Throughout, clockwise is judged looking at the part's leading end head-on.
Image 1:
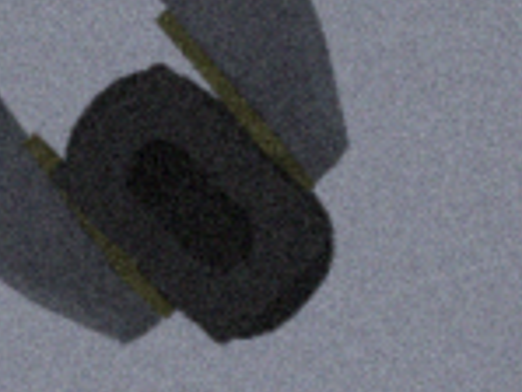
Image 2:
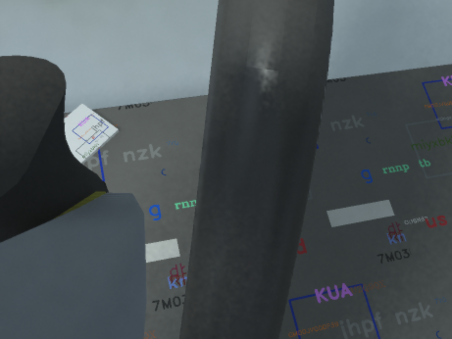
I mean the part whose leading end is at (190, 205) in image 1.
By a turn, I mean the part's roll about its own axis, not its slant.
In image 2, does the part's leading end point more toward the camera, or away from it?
away
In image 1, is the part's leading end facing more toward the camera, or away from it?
toward
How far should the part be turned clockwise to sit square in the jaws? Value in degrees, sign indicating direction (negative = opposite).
4
